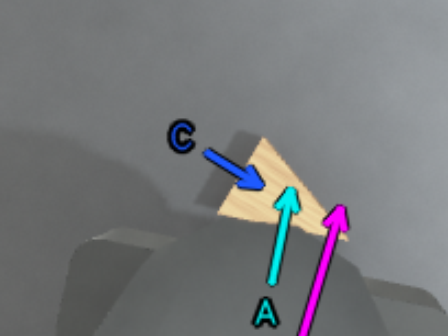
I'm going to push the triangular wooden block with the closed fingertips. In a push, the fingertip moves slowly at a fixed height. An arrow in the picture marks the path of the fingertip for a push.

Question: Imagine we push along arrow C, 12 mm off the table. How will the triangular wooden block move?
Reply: It slides along with almost no turn.
